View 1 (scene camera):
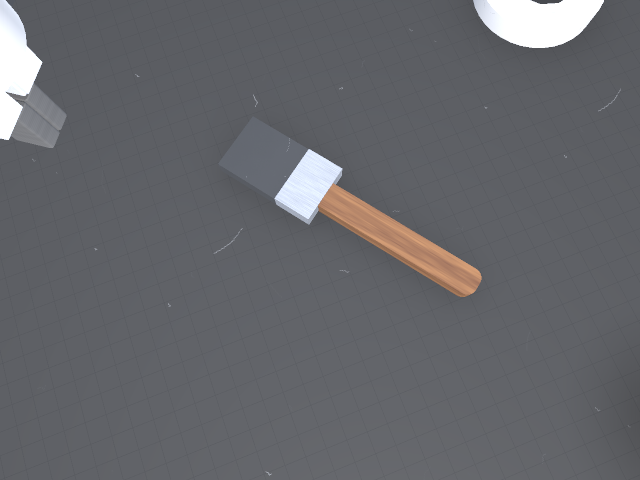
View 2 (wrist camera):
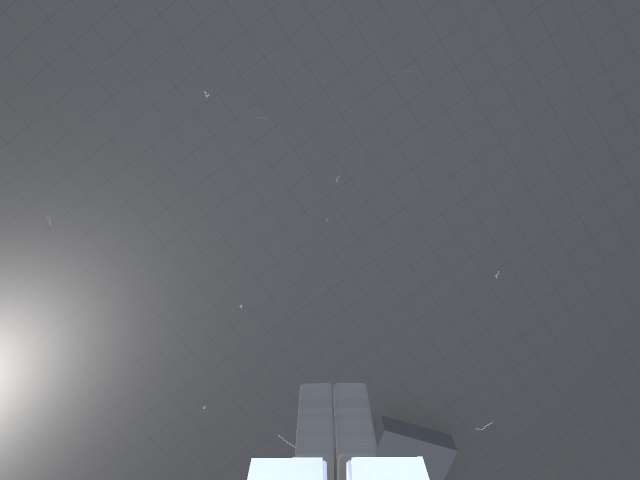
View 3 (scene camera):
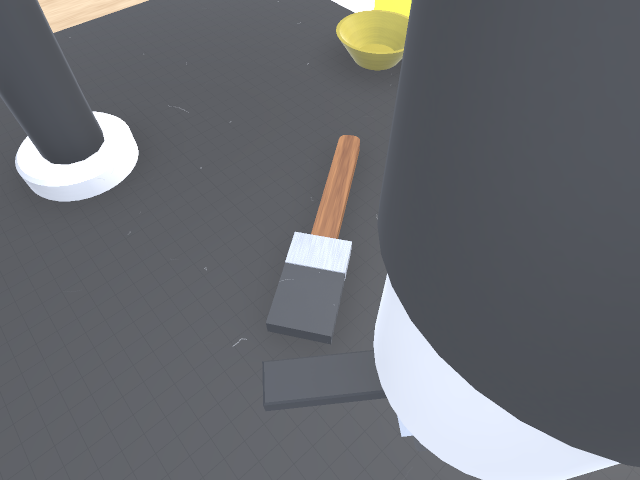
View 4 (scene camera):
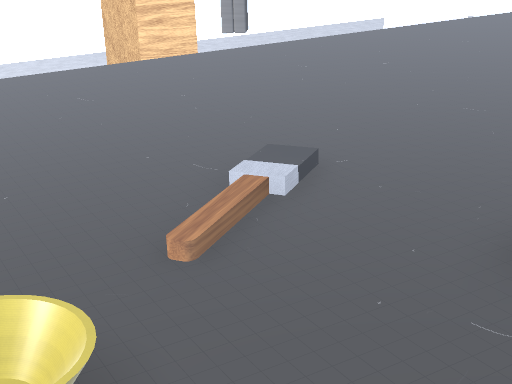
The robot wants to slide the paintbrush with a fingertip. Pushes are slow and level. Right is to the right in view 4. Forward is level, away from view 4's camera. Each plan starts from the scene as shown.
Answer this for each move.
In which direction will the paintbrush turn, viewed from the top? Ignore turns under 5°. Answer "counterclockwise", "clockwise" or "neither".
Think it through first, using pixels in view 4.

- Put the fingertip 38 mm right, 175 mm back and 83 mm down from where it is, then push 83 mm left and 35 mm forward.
Center of mass: (254, 185)
Path: (294, 201) to (169, 186)
Looking along the push, its line passes 17 mm left of the center of mass.
Pushing on the left turns it clockwise.
Answer: clockwise

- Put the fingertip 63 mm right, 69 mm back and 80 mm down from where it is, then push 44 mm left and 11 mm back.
Center of mass: (254, 185)
Path: (320, 147) to (262, 153)
Looking along the push, its line passes 62 mm right of the center of mass.
Pushing on the right turns it counterclockwise.
Answer: counterclockwise
